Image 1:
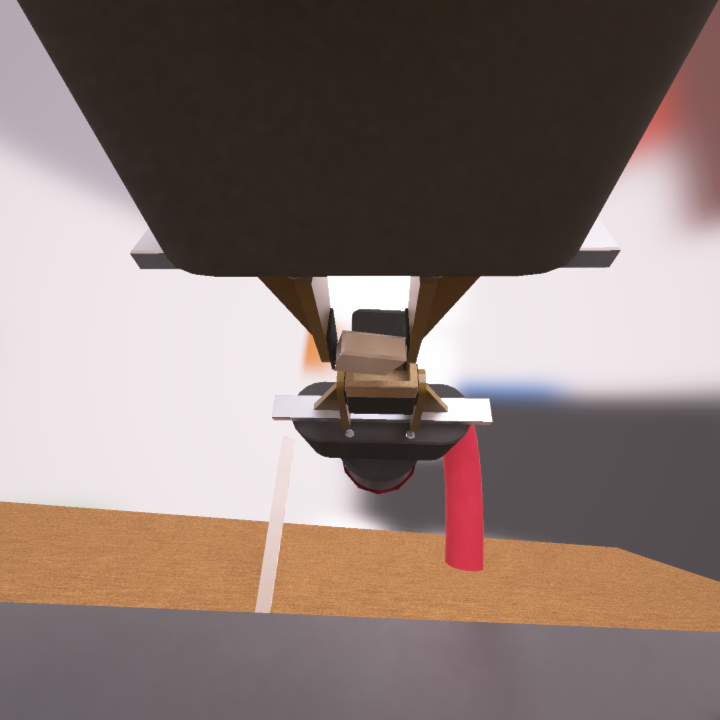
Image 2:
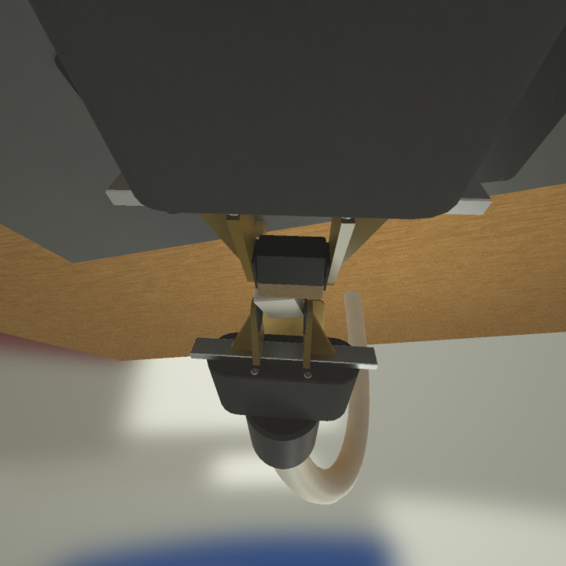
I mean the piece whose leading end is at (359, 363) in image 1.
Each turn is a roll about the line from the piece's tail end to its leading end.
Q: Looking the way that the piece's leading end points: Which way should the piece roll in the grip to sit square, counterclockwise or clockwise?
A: Counterclockwise
